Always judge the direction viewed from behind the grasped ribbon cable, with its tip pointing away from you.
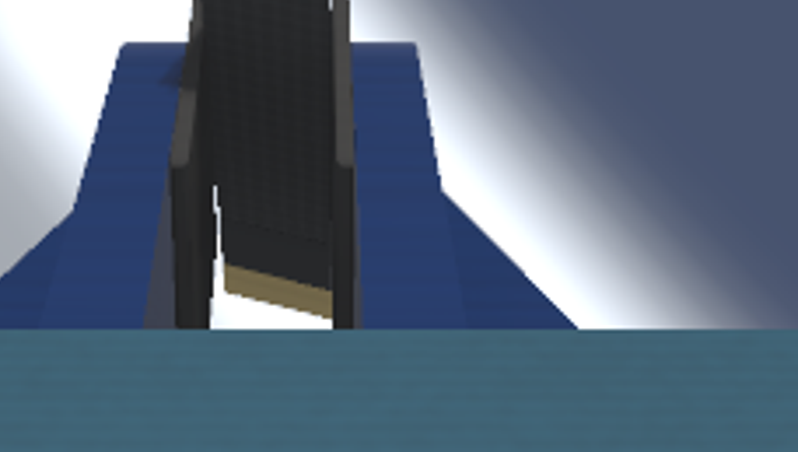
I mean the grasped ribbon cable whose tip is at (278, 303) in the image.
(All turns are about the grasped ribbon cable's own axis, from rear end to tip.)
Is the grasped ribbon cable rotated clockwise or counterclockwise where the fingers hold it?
Clockwise
